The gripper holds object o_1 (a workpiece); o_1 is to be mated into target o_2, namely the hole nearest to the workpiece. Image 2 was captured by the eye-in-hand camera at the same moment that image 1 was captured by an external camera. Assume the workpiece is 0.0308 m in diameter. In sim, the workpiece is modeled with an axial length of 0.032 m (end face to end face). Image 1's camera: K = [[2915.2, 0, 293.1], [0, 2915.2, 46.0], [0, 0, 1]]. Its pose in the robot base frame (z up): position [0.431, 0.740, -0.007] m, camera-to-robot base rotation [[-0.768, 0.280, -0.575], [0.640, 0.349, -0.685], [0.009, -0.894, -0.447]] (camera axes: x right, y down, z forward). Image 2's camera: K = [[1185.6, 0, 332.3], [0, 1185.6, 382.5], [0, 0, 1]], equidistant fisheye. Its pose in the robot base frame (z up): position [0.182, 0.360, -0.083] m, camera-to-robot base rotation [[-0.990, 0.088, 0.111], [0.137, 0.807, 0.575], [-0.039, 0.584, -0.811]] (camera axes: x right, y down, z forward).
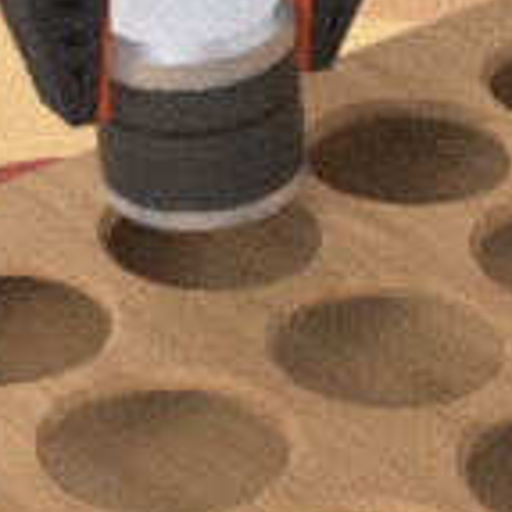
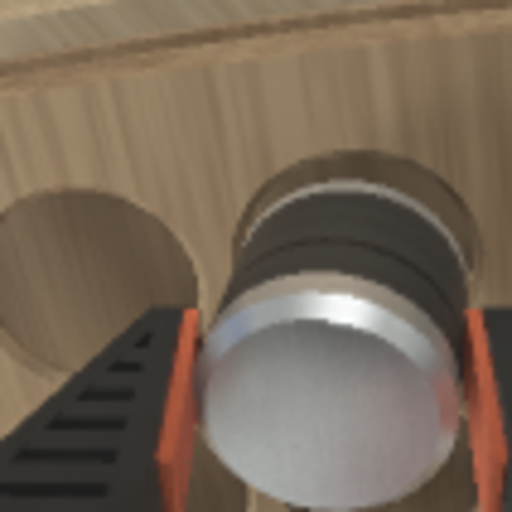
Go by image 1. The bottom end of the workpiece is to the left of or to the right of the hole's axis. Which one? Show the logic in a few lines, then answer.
Leading end at (206, 184), hole at (214, 229)
Gap along the axis ≈ 6.9 mm
Pushed straight in, it lands at (206, 224)
Its miss has a component of 8.0 px to the left
Scale that way ≈ 6.66 px/mm
Offset = 8.0 / 6.66 = 1.2 mm
So: Left

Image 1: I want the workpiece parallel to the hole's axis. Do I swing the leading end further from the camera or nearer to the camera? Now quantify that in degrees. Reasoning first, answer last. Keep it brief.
Leading end at (206, 184)
30 mm back along its center line: (188, 8)
If it were straight, that would be at (205, 3)
The difference has a component of 3.9 px nearer to the camera
At about 3.01 px/mm, that's 3.9 / 3.01 = 1.3 mm
Its tail end leans asin(1.3 / 30) = 2° that way, so its leading end points further from the camera
So: Nearer, 2 degrees

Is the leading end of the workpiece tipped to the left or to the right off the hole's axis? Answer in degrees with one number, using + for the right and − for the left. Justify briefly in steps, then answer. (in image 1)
Leading end at (206, 184)
30 mm back along its center line: (188, 8)
If it were straight, that would be at (205, 3)
The difference has a component of 17.0 px to the left
At about 6.92 px/mm, that's 17.0 / 6.92 = 2.5 mm
Its tail end leans asin(2.5 / 30) = 5° that way, so its leading end points to the right
So: 5

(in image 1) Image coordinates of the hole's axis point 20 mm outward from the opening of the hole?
(214, 111)

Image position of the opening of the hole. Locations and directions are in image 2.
(357, 264)

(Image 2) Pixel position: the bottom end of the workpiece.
(354, 277)

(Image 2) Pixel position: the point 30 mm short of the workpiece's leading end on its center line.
(323, 411)

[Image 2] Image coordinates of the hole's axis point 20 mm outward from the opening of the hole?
(354, 344)

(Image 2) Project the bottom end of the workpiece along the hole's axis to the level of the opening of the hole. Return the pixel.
(355, 252)

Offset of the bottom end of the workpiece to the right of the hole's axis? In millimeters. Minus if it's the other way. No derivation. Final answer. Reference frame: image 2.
-0.3
